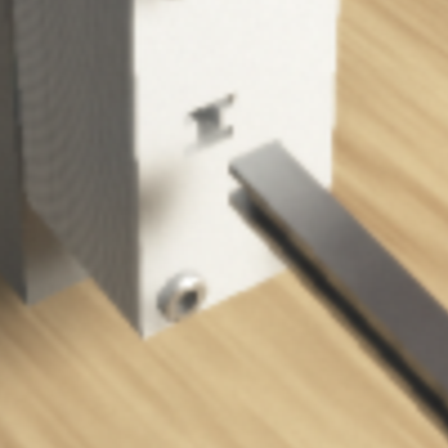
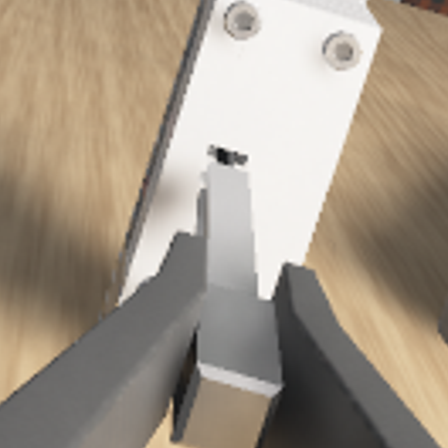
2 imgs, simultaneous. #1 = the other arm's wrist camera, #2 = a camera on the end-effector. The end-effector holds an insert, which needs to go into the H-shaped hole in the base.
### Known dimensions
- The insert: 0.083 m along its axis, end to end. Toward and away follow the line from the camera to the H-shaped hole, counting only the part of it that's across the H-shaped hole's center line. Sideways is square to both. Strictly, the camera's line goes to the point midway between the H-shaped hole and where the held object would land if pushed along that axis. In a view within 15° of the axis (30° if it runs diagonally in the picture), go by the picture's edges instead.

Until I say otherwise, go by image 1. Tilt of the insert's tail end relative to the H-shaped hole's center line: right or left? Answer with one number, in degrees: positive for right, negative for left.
-0.2

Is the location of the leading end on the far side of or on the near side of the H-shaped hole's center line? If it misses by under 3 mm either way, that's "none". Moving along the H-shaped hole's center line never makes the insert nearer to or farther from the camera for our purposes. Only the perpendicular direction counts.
none
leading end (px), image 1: [252, 171]
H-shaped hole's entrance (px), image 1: [209, 126]
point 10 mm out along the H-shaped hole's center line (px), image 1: [256, 174]
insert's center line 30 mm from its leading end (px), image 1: [407, 333]
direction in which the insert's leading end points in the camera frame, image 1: [-0.53, -0.46, 0.71]
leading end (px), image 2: [223, 185]
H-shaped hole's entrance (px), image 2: [222, 168]
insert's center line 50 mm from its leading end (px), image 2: [224, 299]
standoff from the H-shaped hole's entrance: 9.3 mm
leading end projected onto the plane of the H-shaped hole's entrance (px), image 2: [222, 169]
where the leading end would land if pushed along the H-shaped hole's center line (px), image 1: [208, 126]

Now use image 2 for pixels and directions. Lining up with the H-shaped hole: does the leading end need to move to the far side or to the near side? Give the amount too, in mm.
0.0 mm

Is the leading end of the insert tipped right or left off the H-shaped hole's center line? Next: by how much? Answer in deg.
right, 0.2°
